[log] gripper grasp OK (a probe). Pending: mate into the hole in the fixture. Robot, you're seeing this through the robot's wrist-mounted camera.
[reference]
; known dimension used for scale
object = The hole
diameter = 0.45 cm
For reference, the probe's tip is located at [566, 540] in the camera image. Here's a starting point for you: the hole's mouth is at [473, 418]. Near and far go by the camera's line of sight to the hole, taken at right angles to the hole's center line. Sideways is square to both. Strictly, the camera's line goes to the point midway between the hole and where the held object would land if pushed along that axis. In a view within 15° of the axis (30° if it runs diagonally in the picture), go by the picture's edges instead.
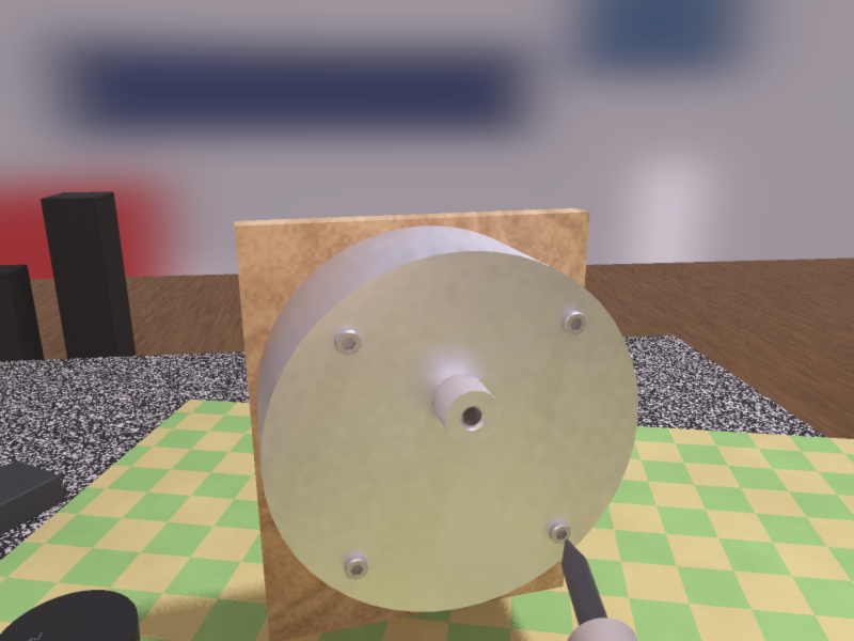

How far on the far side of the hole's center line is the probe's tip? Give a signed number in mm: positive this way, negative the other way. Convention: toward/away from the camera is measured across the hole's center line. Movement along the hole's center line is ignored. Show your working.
Leading end at [566, 540], hole at [473, 418]
Gap along the axis ≈ 44.6 mm
Pushed straight in, it lands at [473, 420]
Its miss has a component of 2.0 px away from the camera
Scale that way ≈ 3.95 px/mm
Offset = 2.0 / 3.95 = 0.5 mm
Answer: 0.5

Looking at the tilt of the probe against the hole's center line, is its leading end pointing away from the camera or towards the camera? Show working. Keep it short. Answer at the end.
Leading end at [566, 540]
10 mm back along its center line: [580, 583]
If it were straight, that would be at [598, 581]
The difference has a component of 7.9 px towards the camera
At about 5.25 px/mm, that's 7.9 / 5.25 = 1.5 mm
Its back end leans asin(1.5 / 10) = 9° that way, so its leading end points away from the camera
Answer: Away

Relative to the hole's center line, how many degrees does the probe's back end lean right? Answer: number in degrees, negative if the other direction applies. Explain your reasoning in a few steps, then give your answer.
Leading end at [566, 540]
10 mm back along its center line: [580, 583]
If it were straight, that would be at [598, 581]
The difference has a component of 15.0 px left
At about 7.03 px/mm, that's 15.0 / 7.03 = 2.1 mm
Its back end leans asin(2.1 / 10) = 12° that way, so its leading end points right
Answer: -12

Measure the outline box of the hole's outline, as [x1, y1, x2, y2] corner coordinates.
[463, 408, 482, 427]

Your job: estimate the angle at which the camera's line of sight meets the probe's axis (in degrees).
37°

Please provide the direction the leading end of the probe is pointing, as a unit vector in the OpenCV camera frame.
[0.00, -0.29, 0.96]

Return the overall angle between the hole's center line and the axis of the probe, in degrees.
15°
